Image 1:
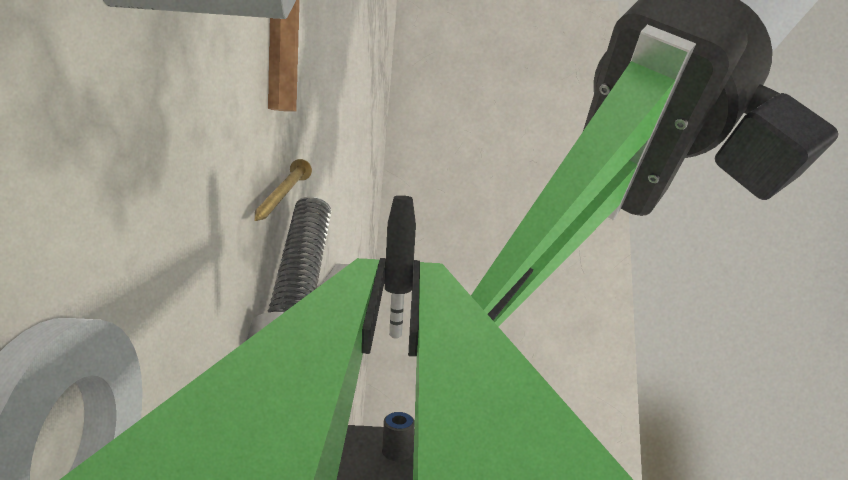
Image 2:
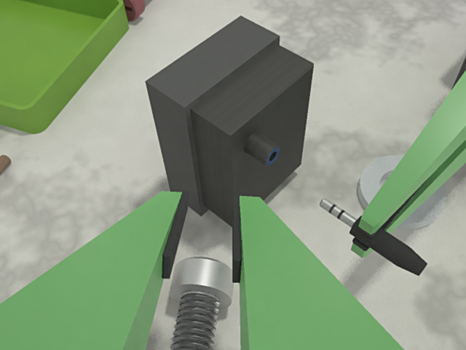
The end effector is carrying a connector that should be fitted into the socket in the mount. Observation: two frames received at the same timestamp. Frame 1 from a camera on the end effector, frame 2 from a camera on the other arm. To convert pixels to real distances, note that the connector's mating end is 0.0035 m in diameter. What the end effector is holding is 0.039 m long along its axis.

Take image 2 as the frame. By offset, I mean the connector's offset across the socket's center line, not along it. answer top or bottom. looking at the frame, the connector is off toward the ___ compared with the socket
bottom
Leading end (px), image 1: (395, 336)
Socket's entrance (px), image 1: (399, 420)
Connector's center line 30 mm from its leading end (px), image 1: (401, 231)
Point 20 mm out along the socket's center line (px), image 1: (403, 356)
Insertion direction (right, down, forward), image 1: [-0.07, 0.96, 0.28]
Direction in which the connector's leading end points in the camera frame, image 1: [-0.07, 0.96, 0.28]
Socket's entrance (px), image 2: (272, 156)
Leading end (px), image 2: (321, 201)
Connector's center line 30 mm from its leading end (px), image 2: (398, 253)
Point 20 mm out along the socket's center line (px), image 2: (317, 185)
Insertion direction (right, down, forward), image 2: [-0.74, -0.52, 0.43]
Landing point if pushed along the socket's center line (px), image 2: (267, 165)
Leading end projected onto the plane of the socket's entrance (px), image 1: (391, 413)
